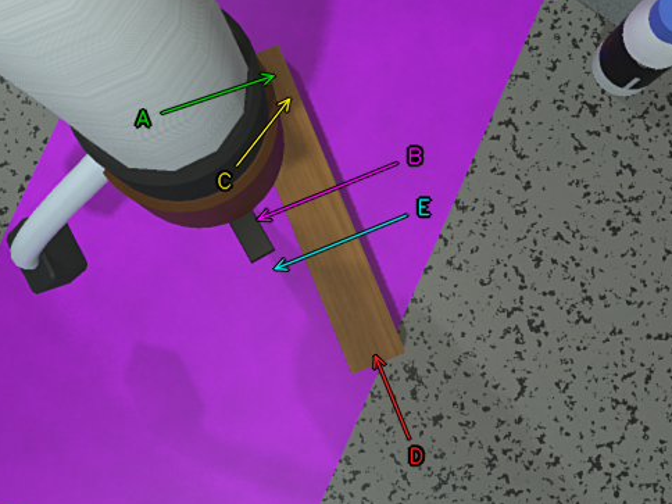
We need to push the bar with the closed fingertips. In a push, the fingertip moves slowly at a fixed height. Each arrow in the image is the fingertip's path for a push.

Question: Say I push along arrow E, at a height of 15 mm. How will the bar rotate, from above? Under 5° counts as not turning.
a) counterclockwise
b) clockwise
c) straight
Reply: b
